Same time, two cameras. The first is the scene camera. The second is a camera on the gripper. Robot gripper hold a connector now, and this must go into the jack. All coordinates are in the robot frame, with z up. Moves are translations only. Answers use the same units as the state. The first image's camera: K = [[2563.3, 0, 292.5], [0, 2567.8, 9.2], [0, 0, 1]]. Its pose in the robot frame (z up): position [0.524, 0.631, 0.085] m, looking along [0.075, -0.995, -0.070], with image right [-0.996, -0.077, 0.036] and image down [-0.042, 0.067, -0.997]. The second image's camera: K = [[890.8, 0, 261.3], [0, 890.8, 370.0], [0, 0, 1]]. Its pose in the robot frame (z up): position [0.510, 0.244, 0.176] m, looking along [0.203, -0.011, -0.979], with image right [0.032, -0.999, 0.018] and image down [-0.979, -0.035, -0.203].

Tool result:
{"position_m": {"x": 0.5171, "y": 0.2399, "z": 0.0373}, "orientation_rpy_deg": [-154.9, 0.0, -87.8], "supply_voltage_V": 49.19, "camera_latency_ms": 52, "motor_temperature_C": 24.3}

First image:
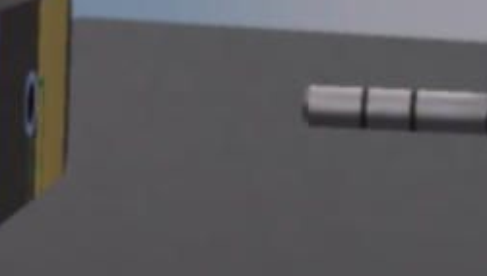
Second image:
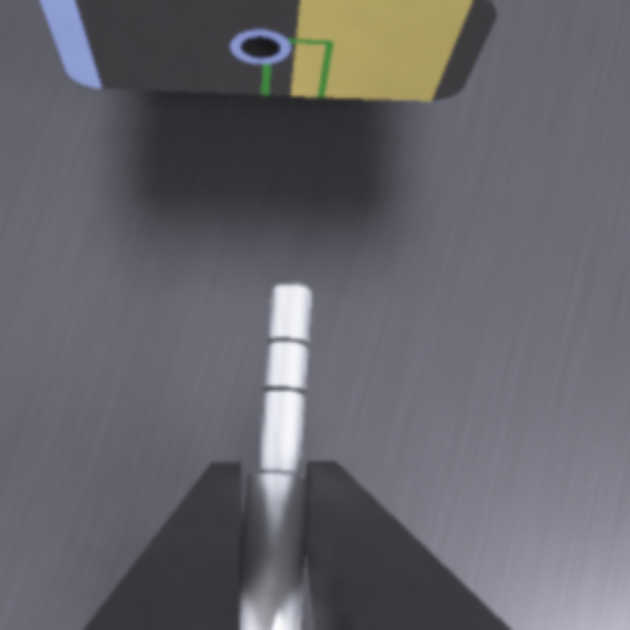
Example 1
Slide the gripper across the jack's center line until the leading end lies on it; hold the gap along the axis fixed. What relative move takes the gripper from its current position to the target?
{"x": 0.0000, "y": 0.0063, "z": -0.0007}
